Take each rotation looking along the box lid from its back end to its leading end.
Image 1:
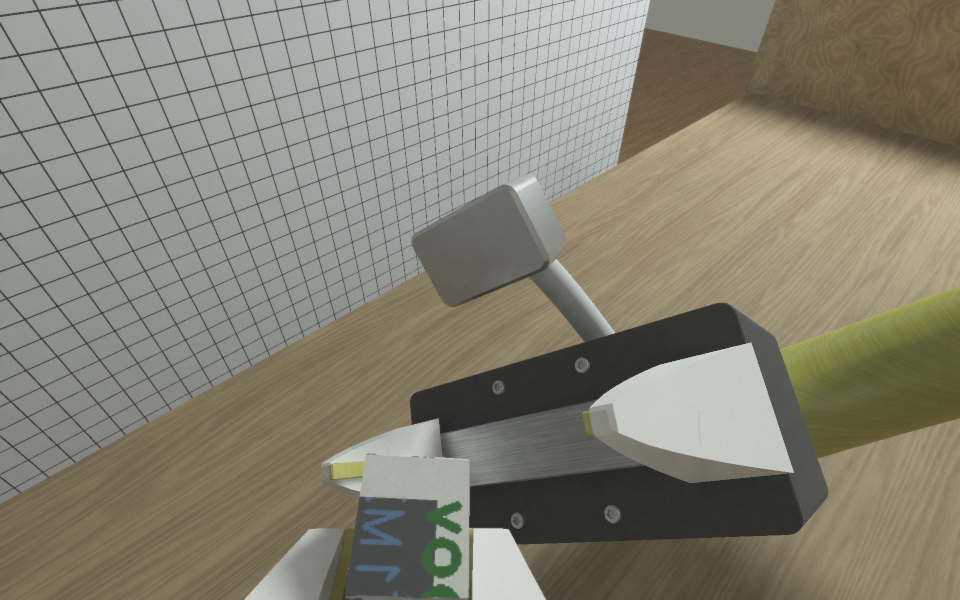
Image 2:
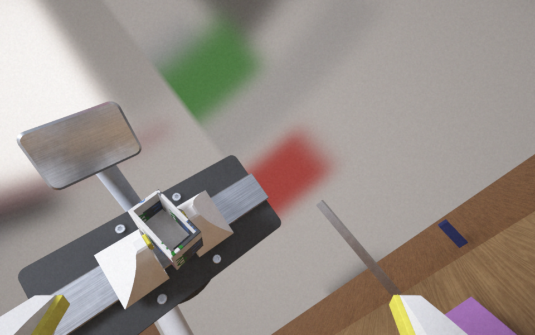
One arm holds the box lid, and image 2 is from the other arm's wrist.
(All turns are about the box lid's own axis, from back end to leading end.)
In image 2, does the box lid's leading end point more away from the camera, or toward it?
Toward
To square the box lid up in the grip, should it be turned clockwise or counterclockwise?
Counterclockwise
